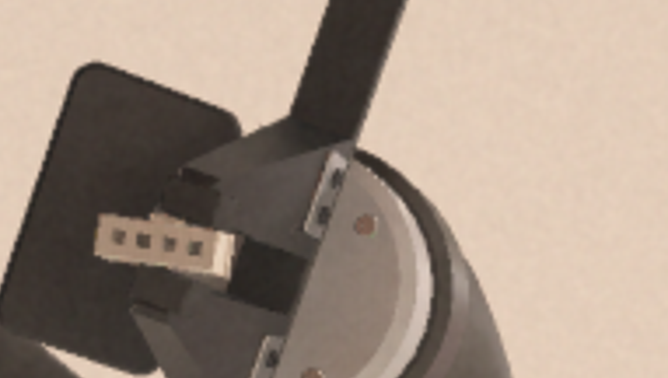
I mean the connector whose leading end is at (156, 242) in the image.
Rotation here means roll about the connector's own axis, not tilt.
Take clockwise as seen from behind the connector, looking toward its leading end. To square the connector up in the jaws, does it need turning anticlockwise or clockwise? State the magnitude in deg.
12° anticlockwise

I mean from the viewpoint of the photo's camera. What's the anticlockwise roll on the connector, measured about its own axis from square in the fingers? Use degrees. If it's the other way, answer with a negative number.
12

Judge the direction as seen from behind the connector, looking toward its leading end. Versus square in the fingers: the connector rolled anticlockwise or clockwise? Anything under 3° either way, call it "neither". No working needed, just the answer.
clockwise

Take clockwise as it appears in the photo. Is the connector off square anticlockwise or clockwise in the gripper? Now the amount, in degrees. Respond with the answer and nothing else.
12° anticlockwise
